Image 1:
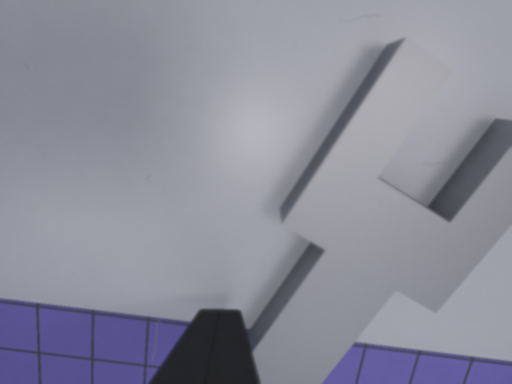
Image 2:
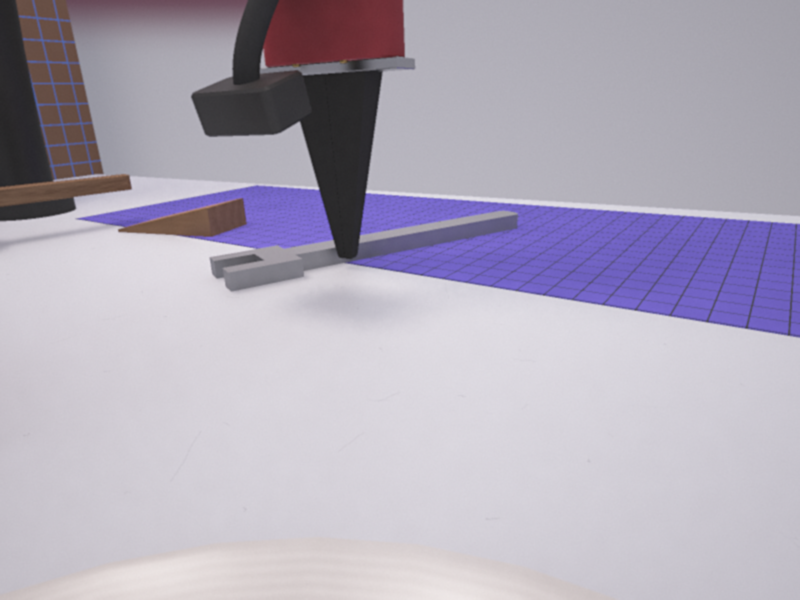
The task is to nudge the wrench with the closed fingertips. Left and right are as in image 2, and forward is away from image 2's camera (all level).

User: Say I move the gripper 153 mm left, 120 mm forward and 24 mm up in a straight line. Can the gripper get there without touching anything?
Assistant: No.
